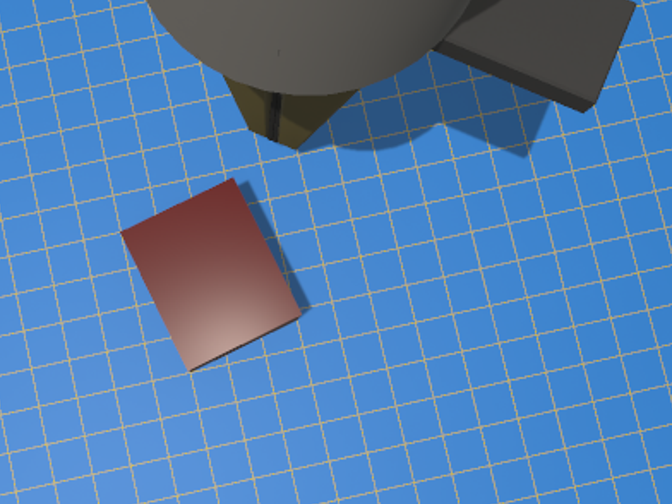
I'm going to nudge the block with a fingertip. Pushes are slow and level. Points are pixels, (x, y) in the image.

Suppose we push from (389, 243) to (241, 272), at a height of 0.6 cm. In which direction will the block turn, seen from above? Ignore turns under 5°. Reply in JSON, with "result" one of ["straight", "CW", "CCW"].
{"result": "straight"}
